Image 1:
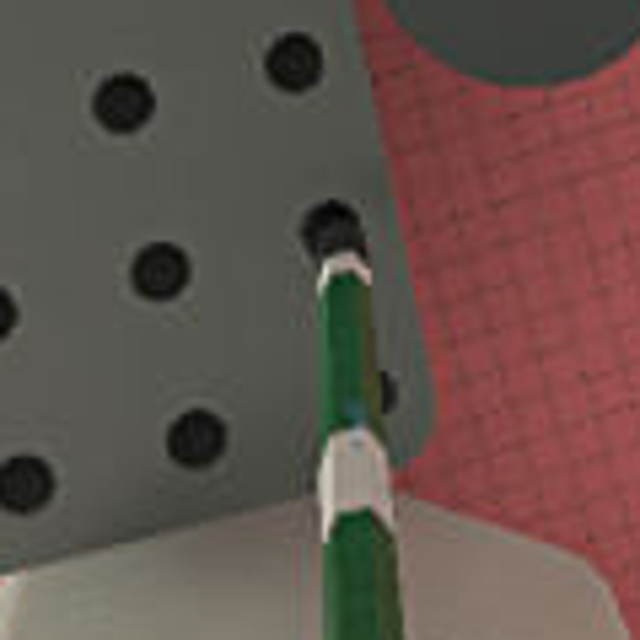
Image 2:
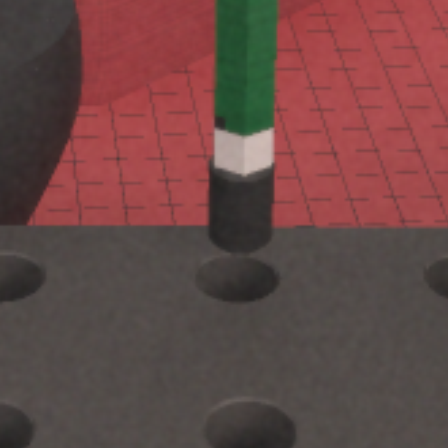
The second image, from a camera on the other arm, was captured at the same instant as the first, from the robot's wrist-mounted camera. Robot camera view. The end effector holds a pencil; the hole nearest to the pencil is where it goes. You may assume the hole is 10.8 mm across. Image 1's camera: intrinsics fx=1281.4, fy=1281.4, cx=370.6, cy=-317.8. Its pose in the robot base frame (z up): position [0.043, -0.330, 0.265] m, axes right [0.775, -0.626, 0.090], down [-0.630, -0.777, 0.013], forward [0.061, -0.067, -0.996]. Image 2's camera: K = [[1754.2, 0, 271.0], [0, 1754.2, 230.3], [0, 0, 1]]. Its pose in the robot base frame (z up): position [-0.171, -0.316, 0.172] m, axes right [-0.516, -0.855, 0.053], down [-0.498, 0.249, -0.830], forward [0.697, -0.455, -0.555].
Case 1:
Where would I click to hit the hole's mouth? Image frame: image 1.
(331, 230)
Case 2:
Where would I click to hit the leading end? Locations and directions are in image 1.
(342, 242)
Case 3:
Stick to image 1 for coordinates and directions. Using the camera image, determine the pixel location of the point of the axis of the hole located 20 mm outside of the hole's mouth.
(339, 285)
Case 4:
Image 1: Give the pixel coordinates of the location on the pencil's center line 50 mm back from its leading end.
(351, 403)
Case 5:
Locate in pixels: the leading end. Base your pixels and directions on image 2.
(239, 239)
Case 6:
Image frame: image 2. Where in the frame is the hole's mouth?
(236, 276)
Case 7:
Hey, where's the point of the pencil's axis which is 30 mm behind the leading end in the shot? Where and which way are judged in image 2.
(245, 40)
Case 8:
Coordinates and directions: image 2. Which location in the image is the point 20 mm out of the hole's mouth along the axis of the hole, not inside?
(243, 146)
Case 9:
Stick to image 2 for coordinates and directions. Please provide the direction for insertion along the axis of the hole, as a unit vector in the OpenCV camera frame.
[-0.05, 0.83, 0.55]
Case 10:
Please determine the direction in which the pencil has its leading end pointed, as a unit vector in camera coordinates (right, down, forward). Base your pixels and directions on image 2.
[-0.03, 0.81, 0.59]
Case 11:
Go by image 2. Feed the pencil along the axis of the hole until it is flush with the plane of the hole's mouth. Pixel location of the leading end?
(238, 269)
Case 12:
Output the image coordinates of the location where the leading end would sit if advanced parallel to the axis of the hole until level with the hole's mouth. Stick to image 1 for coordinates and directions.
(340, 230)
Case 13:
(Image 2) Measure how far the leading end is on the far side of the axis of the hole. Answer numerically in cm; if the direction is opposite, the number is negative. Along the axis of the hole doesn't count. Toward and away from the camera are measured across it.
0.2
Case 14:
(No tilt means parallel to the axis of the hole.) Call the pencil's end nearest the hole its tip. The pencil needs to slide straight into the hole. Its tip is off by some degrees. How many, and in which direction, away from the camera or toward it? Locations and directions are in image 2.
2 degrees, away from the camera.
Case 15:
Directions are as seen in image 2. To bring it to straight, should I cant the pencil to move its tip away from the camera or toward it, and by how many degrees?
Tip toward the camera, 2°
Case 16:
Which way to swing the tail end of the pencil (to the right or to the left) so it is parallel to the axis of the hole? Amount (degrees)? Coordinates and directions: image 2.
right, 1 deg
